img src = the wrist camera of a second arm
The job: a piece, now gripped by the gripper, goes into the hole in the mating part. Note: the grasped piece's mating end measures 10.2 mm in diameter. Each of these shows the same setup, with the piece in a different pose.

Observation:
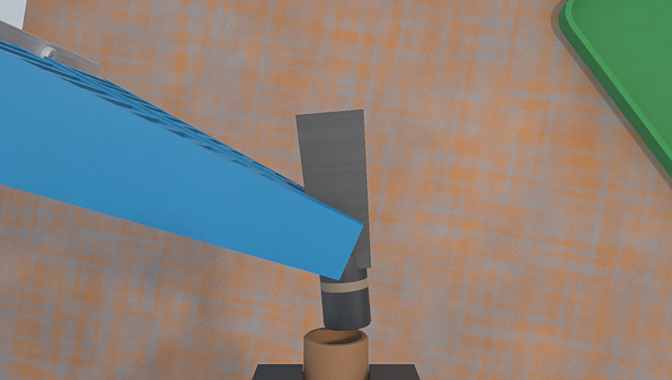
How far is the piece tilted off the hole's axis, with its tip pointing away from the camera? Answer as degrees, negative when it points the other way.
-2
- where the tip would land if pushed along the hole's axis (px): x=347, y=334
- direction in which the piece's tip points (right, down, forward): [0.08, 1.00, 0.04]

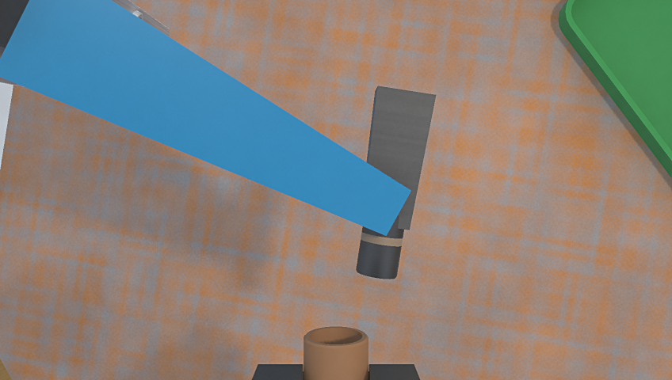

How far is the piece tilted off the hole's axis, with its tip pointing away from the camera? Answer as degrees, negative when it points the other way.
-2
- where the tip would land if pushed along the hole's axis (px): x=375, y=309
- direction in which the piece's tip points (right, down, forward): [-0.15, 0.99, 0.04]

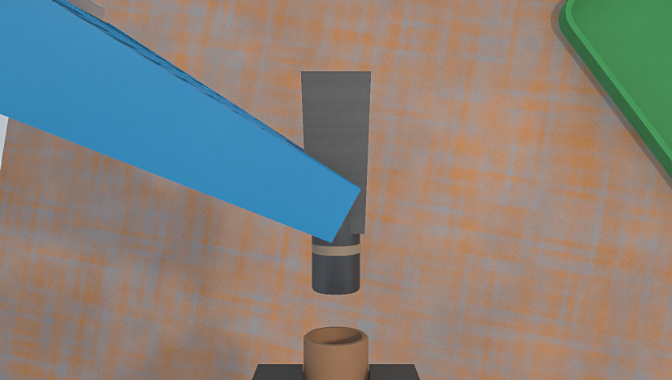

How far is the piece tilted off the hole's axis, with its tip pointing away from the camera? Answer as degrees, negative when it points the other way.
0
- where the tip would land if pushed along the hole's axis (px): x=336, y=335
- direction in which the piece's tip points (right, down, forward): [0.00, 1.00, 0.07]

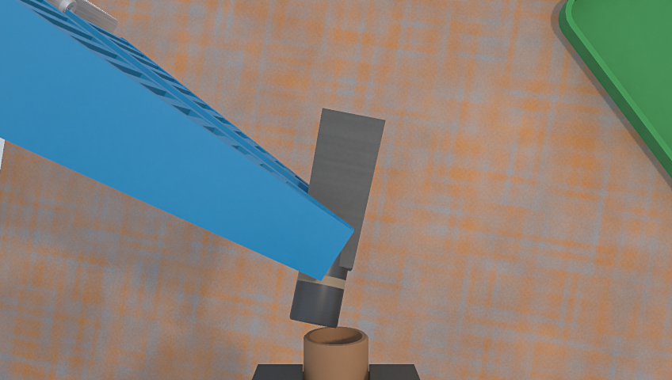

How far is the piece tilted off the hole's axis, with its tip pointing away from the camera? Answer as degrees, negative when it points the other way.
-16
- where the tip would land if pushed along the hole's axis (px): x=313, y=339
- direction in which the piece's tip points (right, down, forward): [-0.19, 0.96, -0.20]

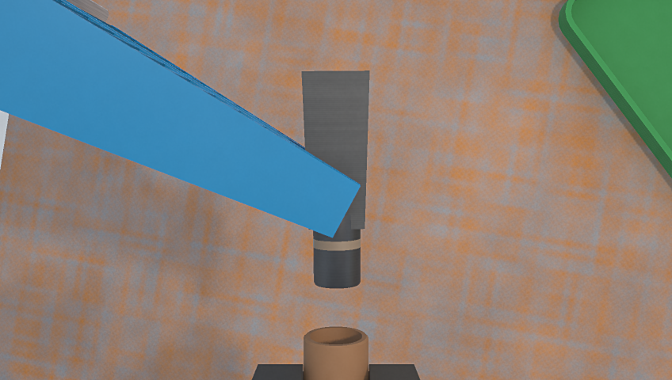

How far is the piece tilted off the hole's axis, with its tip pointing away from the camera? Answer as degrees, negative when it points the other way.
0
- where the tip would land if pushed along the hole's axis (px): x=337, y=330
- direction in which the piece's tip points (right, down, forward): [0.01, 1.00, 0.07]

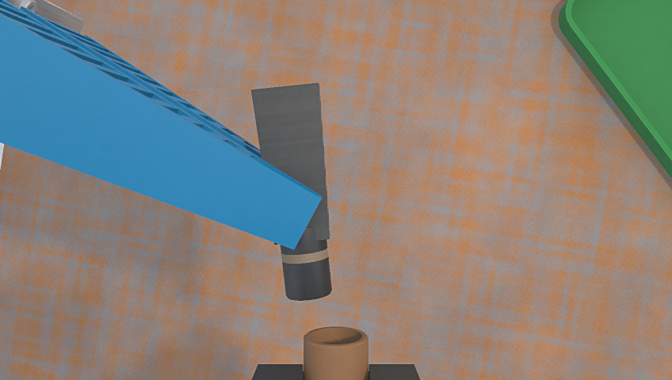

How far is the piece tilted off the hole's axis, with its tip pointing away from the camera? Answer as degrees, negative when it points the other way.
1
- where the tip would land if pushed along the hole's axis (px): x=309, y=329
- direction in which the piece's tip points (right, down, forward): [0.10, 0.99, 0.09]

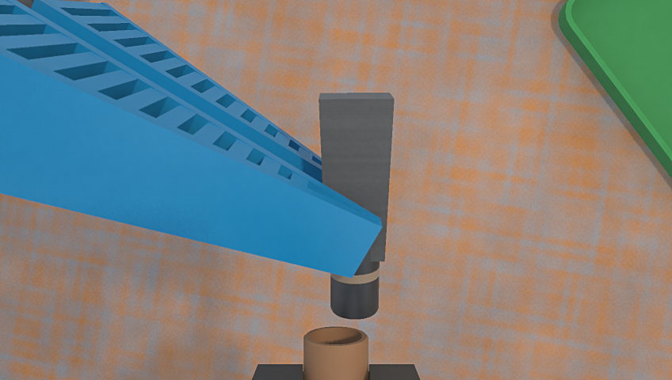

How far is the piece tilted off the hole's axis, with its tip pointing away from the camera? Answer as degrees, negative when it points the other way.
12
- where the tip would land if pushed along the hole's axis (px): x=354, y=335
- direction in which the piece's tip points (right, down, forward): [0.00, 0.96, 0.28]

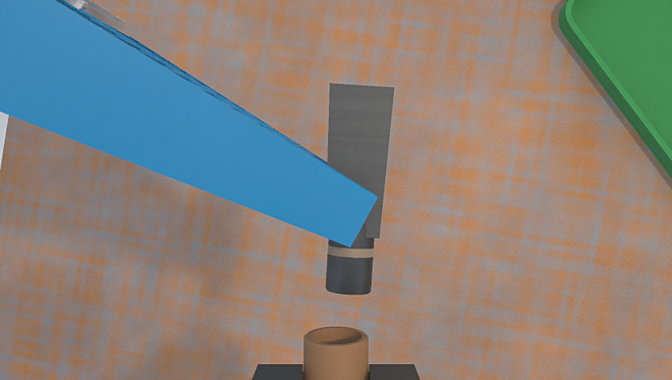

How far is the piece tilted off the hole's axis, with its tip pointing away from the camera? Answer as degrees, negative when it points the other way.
-4
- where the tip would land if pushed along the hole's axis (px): x=348, y=326
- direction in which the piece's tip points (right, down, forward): [-0.06, 1.00, 0.00]
